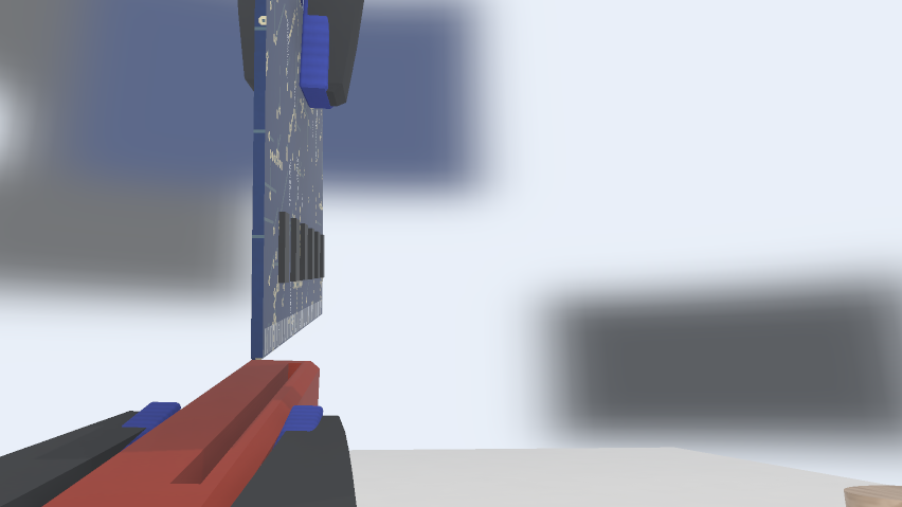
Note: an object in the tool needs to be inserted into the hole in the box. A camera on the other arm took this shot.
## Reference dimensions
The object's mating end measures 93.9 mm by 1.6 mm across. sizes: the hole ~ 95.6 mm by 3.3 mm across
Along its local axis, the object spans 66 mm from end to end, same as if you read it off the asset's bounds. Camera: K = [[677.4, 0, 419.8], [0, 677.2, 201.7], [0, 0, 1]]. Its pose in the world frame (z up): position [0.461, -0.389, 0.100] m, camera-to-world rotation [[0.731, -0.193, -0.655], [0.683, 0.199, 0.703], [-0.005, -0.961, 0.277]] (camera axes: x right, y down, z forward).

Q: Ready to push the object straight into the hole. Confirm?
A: Not yet. Tilt the object's tail end 3 degrees right, pivoting on its leading end. Move the object 6.2 mm left and 14.3 mm towards the camera. Then slide it straight in.
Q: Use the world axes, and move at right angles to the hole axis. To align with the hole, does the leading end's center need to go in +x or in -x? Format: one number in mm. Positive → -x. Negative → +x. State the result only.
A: -7.8
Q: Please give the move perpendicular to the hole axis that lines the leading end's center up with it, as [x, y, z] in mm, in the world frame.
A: [7.8, -13.2, -2.6]
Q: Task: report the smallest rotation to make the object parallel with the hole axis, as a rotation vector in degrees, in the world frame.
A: [-2, 2, 0]
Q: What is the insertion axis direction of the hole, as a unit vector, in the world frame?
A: [-0.15, 0.10, -0.98]
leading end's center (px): [298, 329]
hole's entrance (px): [261, 399]
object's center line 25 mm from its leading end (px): [299, 207]
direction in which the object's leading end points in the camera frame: [0.01, 1.00, -0.10]
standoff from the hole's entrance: 11.3 mm
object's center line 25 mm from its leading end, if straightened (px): [305, 207]
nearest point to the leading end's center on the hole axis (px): [265, 335]
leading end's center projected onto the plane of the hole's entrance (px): [295, 386]
